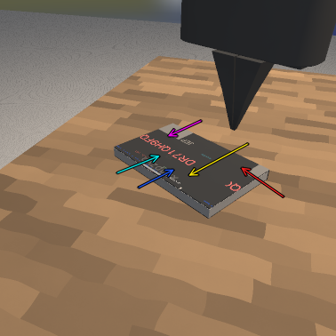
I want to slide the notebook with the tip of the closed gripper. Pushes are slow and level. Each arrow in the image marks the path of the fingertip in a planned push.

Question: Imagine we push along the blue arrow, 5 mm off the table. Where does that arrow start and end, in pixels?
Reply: From (138, 187) to (172, 170)

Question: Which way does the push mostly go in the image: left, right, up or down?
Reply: right

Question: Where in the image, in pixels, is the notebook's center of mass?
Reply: (187, 162)

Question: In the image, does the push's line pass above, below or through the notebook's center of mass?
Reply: Through it

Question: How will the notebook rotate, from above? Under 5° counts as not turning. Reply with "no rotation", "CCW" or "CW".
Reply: no rotation
